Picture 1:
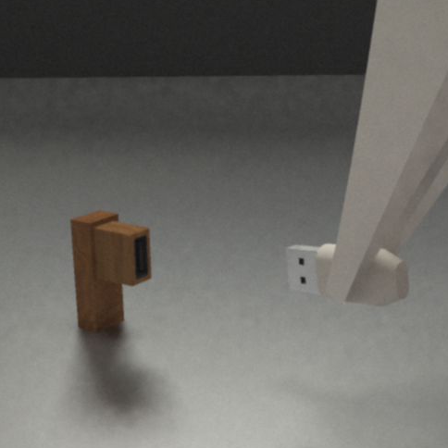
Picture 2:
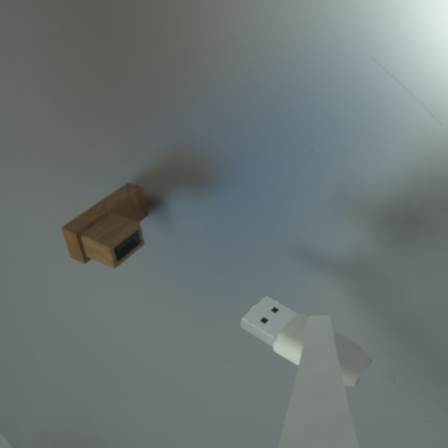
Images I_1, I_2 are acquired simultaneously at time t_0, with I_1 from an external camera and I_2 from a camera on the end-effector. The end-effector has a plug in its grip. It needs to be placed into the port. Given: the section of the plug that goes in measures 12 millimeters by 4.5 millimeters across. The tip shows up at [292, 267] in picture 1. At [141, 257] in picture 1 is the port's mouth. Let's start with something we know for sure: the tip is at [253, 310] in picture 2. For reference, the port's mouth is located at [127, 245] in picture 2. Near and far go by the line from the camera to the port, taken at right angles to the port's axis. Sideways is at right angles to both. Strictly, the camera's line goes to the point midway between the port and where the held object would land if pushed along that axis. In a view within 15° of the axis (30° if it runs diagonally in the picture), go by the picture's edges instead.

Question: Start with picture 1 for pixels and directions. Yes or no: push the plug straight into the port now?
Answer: No. Swing the plug's rear end 3° down in the image and 11° away from the camera, pivoting on its tip. Shift the plug 0.006 m down in the image and 0.003 m away from the camera. Then guide it straight in.
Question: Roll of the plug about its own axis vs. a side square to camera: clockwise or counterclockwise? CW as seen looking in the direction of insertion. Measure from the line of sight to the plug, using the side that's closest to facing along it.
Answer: counterclockwise
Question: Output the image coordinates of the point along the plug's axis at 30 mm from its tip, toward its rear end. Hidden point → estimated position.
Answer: [380, 277]
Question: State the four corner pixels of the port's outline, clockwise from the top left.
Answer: [134, 240], [145, 236], [147, 273], [136, 278]
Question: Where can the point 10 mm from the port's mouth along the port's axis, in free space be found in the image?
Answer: [165, 262]
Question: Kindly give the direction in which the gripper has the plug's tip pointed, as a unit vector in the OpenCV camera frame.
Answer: [-0.66, -0.07, 0.75]
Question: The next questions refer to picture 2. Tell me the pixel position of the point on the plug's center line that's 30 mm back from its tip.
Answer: [341, 361]
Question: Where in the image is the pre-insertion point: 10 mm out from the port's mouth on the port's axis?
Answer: [147, 253]
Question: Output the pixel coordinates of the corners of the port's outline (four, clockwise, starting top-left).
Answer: [114, 249], [137, 231], [140, 242], [117, 261]
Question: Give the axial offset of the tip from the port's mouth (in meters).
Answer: 0.057 m
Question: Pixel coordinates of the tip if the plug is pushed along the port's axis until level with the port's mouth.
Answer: [114, 258]
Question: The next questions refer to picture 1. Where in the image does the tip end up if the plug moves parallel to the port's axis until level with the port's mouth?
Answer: [138, 236]
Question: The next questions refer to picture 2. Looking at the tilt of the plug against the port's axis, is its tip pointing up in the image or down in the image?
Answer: up
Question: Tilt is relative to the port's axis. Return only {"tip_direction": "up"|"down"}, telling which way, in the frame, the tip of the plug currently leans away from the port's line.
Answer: {"tip_direction": "up"}
